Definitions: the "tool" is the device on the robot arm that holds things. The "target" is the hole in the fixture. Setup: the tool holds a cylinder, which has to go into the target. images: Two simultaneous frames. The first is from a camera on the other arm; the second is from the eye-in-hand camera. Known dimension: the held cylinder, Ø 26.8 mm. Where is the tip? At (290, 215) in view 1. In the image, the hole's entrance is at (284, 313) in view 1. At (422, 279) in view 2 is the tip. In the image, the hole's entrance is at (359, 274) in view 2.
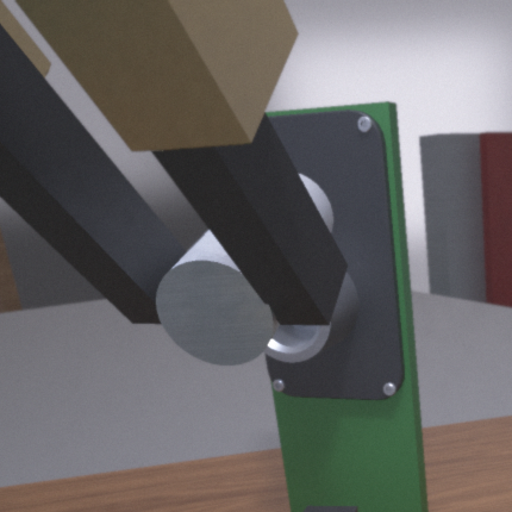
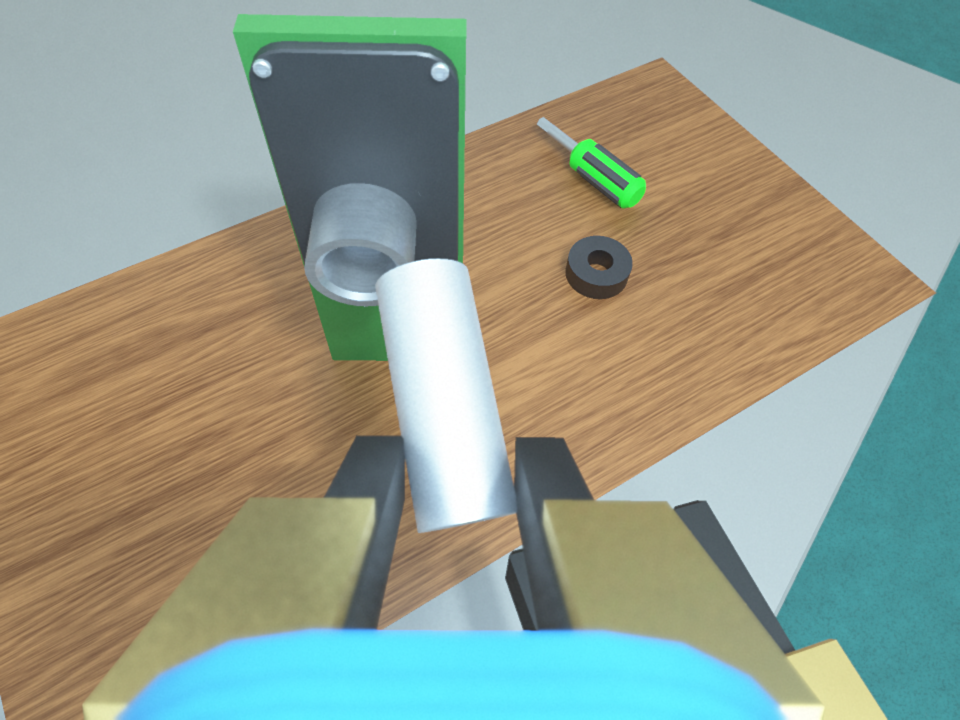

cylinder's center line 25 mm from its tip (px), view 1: (267, 244)
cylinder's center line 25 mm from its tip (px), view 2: (438, 362)
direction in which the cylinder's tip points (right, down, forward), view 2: [-0.20, -0.95, 0.26]
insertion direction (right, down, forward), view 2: [0.00, -0.86, 0.52]
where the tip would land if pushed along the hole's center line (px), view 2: (426, 201)
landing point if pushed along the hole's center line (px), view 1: (333, 208)
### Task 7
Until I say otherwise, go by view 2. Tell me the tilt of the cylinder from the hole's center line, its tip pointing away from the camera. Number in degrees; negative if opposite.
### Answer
-14
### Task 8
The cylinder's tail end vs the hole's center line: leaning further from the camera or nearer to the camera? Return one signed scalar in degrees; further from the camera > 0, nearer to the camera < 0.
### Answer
+14
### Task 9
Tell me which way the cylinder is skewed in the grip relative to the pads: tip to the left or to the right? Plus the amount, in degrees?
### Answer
12° left
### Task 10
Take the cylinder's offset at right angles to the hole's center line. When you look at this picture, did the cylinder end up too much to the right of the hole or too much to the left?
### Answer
right
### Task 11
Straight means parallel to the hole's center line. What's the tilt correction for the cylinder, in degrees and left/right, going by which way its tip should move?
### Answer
14° right
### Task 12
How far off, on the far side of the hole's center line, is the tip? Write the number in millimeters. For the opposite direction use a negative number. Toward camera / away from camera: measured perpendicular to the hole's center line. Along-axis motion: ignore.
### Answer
-39.8
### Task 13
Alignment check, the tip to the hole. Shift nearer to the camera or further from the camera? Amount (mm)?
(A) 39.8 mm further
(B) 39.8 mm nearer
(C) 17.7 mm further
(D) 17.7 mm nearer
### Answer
A
